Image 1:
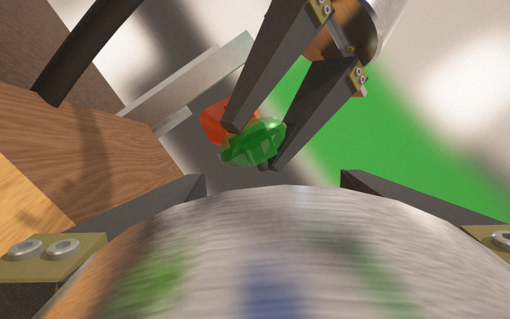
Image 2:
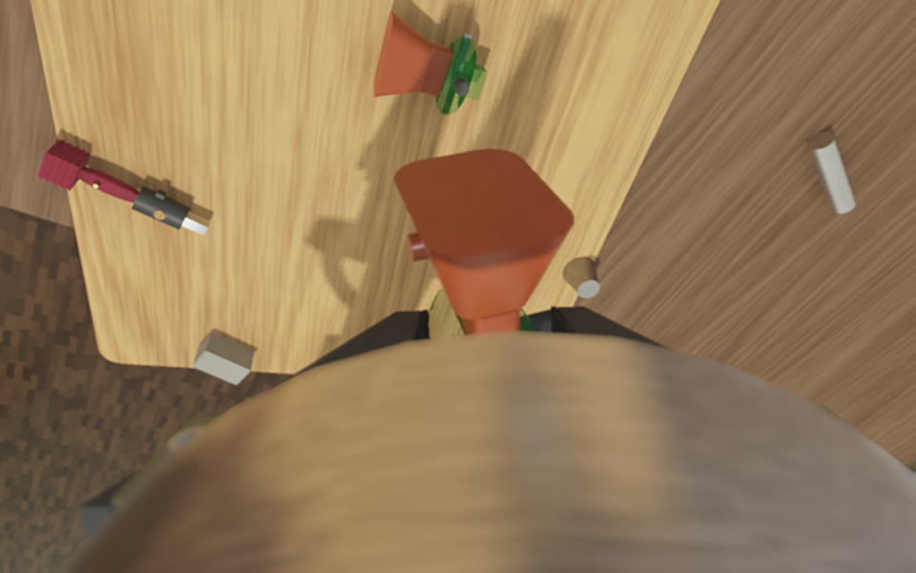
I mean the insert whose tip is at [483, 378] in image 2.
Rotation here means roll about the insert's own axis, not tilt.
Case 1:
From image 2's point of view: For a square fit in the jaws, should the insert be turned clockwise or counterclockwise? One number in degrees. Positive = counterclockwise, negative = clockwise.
-18
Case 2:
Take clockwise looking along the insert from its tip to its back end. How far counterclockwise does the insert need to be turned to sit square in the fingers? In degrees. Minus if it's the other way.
18
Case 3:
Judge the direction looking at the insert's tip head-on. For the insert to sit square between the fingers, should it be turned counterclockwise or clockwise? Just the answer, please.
counterclockwise
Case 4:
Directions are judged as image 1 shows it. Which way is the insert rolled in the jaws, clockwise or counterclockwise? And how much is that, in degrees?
clockwise, 18 degrees
